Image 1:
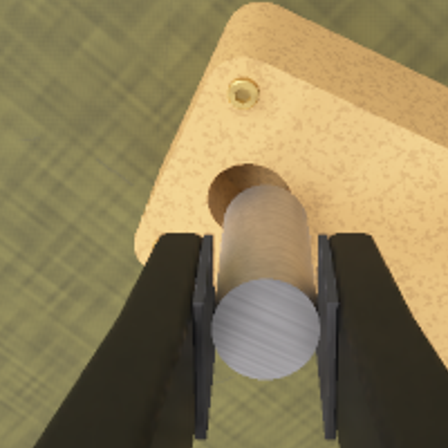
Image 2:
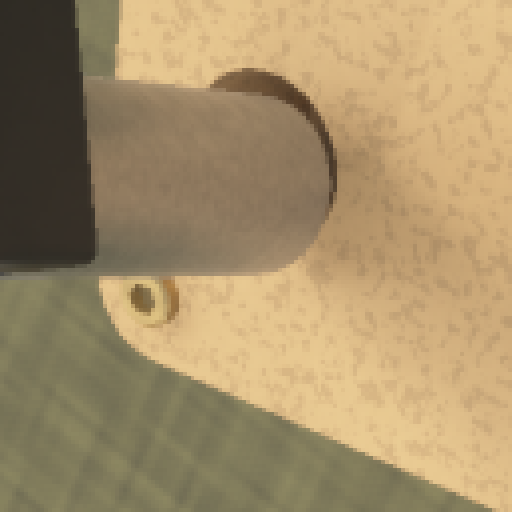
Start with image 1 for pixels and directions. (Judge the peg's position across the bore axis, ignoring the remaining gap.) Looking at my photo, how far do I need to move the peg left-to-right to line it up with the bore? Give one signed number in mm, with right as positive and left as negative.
-3 mm
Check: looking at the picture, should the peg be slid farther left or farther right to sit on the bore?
Farther left
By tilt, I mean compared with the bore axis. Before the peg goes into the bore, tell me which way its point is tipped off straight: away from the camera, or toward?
Away
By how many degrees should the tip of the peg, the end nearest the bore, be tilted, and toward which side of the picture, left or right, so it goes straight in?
3° to the right
